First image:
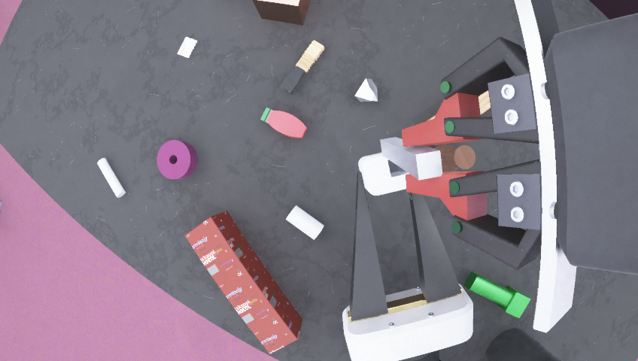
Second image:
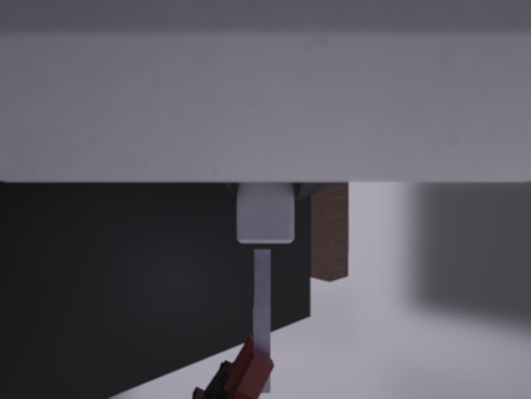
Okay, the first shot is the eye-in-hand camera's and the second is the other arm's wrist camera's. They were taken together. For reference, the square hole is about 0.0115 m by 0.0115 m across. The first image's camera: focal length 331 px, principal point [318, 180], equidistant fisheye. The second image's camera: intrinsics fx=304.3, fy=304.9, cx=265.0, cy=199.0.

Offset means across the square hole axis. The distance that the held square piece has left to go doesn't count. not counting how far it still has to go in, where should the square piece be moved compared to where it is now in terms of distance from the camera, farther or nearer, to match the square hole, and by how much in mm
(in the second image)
nearer, 14.4 mm
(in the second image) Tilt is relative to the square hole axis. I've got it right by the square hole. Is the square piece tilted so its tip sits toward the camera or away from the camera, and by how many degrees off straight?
Tip away from the camera, 7°
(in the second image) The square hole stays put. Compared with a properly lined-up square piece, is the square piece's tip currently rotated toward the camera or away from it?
The tip is rotated 7° away from the camera.
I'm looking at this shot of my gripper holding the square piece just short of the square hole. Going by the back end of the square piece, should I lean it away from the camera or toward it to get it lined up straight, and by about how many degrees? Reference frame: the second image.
Away from the camera, 7°
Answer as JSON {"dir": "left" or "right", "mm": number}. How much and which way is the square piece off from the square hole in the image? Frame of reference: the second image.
{"dir": "right", "mm": 4.3}
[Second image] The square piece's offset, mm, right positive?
4.3 mm
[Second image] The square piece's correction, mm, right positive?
-4.3 mm
